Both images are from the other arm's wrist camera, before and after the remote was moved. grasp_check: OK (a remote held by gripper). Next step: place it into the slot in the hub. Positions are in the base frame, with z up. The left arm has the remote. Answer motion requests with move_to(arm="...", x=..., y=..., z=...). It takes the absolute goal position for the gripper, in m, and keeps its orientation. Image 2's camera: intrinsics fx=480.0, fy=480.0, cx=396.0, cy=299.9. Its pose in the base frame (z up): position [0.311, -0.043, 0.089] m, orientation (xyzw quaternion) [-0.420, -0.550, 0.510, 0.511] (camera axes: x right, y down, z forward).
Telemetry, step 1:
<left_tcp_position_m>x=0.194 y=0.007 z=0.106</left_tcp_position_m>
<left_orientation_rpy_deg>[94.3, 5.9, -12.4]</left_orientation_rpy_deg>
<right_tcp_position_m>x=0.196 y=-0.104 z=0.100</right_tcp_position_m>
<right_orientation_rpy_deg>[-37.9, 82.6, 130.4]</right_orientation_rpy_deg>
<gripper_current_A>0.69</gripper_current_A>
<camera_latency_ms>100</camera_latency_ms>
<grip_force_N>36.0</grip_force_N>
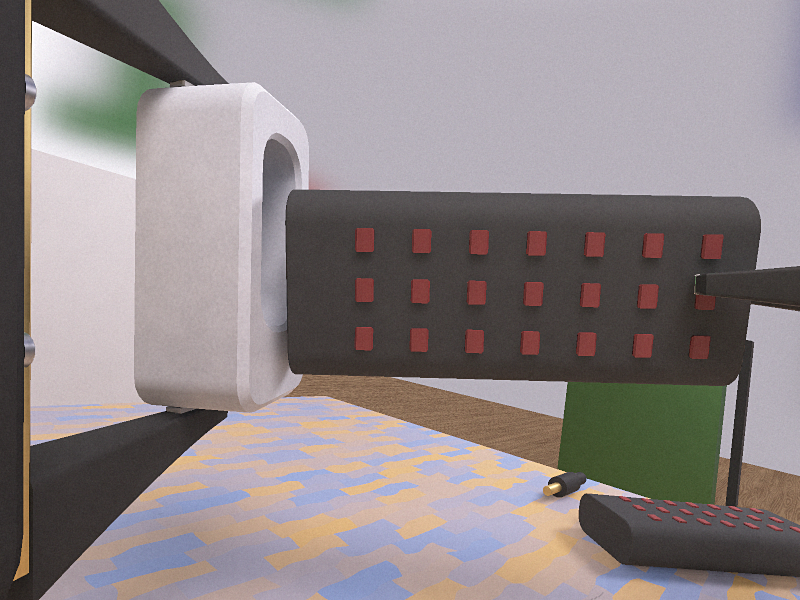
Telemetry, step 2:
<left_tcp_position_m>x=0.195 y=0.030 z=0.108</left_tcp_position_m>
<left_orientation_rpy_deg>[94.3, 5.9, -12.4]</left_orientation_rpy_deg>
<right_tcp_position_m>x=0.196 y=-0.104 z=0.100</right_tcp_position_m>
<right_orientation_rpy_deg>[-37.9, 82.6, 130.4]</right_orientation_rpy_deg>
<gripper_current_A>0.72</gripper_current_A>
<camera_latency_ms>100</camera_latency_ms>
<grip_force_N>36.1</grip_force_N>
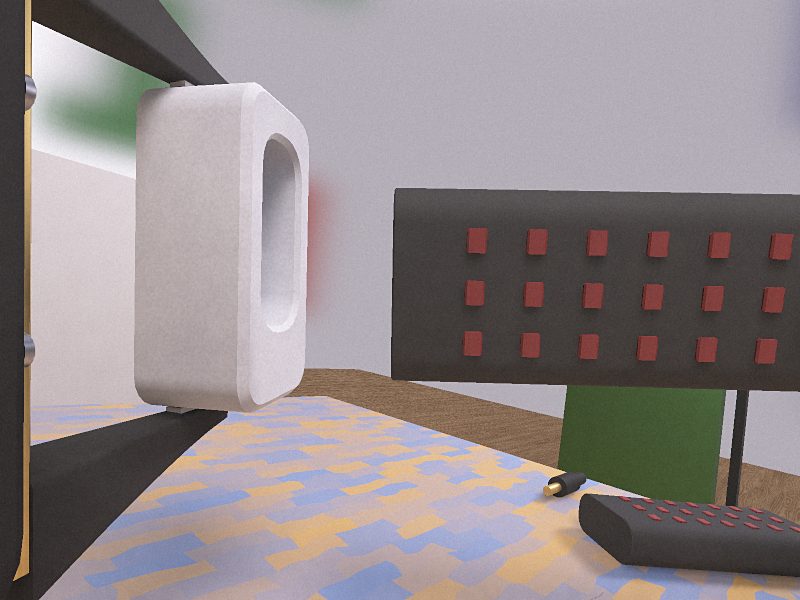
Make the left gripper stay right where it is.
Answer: move_to(arm="left", x=0.195, y=0.030, z=0.108)
